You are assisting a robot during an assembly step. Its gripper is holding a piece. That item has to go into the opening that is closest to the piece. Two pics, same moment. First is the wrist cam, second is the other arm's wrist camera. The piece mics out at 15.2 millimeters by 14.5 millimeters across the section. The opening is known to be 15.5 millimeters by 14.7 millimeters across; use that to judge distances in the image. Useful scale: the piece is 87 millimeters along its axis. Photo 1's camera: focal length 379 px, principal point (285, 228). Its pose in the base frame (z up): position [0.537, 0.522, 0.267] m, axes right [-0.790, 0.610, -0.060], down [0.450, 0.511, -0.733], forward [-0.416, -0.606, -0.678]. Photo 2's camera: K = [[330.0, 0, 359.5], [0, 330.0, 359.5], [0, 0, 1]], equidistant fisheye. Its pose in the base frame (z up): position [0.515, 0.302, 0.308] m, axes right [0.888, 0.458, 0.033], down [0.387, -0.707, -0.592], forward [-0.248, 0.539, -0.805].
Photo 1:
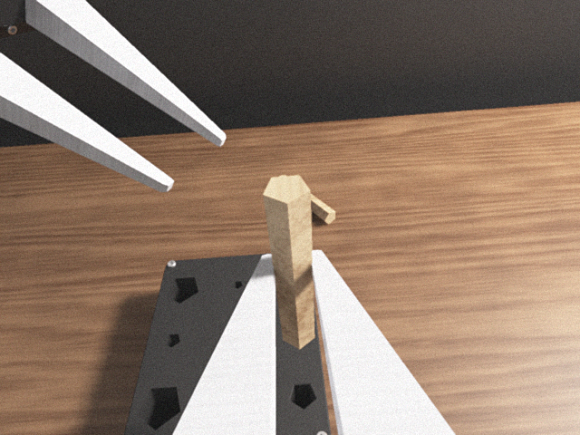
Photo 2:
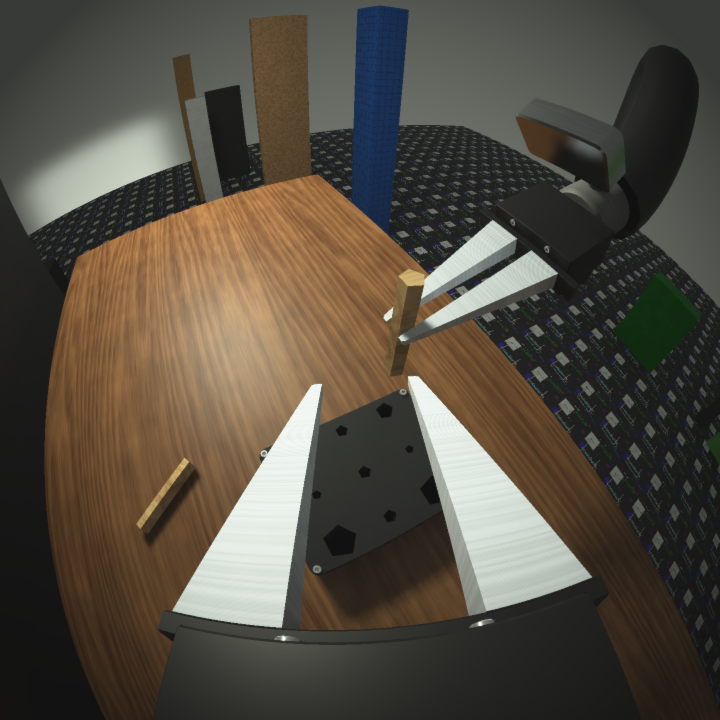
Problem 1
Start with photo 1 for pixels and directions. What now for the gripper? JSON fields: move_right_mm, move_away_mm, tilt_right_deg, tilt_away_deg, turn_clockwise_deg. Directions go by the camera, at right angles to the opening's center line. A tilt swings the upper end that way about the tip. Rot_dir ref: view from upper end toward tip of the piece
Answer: {"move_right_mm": -0.1, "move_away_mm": 0.1, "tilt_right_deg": 0, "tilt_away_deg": 0, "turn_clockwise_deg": 0}
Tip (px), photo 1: (298, 334)
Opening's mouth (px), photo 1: (302, 395)
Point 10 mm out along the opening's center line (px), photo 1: (302, 387)
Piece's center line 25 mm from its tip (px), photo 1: (295, 303)
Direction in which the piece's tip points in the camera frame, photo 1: [0.07, 0.73, 0.68]
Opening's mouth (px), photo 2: (385, 410)
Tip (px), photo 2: (393, 368)
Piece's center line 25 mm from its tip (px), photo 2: (398, 348)
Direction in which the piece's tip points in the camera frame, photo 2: [-0.04, 0.59, 0.81]
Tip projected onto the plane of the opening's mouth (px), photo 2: (385, 410)
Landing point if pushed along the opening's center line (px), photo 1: (302, 395)
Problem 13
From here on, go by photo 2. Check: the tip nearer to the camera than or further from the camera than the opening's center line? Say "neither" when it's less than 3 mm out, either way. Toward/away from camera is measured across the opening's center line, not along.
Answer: neither
